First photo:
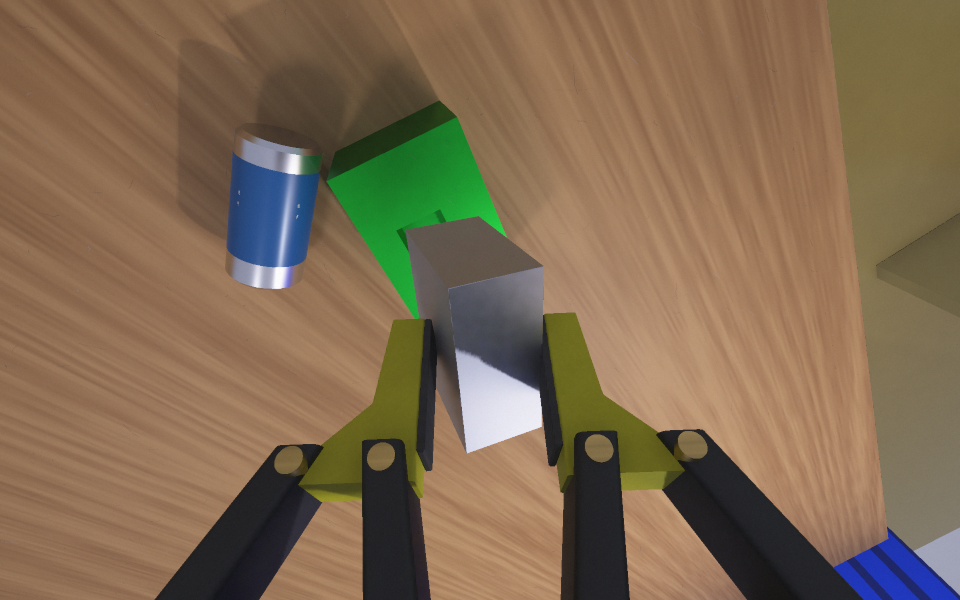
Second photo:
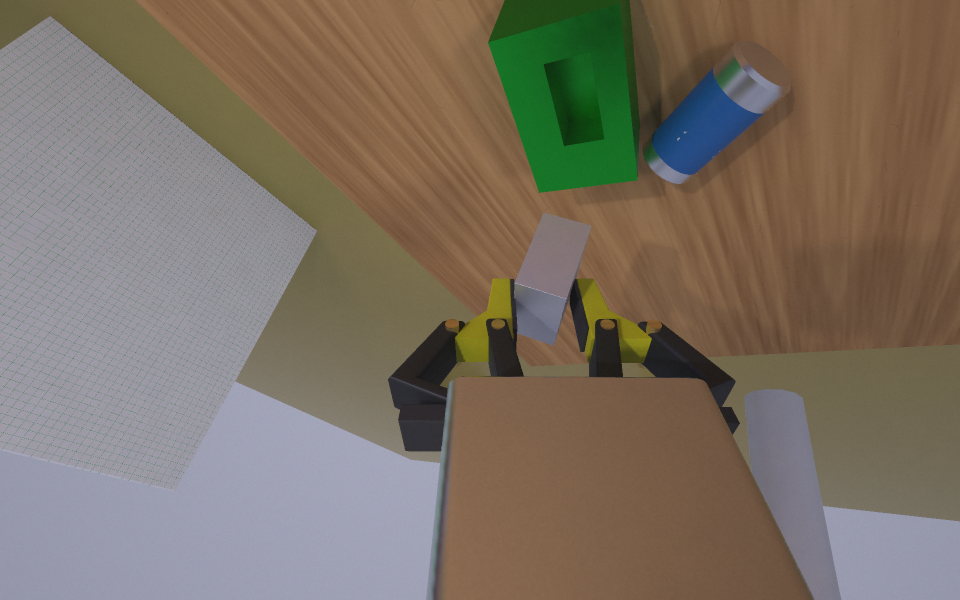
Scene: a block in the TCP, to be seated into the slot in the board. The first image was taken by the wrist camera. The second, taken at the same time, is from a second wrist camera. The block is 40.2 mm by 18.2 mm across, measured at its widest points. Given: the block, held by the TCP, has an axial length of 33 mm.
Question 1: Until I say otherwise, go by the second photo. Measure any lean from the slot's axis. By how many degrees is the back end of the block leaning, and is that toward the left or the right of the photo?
9.2°, toward the left.

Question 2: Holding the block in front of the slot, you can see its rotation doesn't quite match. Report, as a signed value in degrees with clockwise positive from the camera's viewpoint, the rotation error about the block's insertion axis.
+19.8 degrees

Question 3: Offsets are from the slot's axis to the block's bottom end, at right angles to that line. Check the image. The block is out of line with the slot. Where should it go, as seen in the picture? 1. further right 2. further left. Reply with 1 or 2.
2

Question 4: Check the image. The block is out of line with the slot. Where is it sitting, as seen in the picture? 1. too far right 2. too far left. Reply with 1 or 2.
1

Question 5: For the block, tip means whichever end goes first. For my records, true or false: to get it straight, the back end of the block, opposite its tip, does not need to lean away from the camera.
True

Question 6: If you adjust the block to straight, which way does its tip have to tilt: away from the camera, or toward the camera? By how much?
Away from the camera, 2.9 degrees

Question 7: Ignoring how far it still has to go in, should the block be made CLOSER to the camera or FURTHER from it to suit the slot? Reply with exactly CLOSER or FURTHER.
CLOSER

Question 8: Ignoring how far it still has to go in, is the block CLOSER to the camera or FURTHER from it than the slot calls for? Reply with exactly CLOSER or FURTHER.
FURTHER
